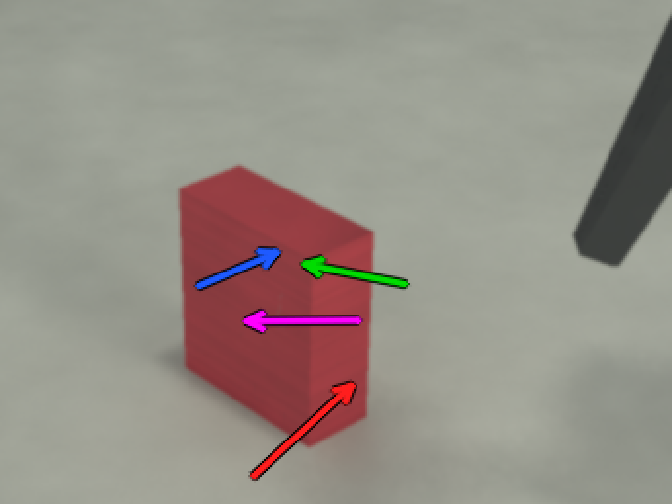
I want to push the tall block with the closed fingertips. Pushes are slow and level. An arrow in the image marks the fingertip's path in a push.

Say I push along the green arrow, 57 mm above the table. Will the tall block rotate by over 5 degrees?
Yes.
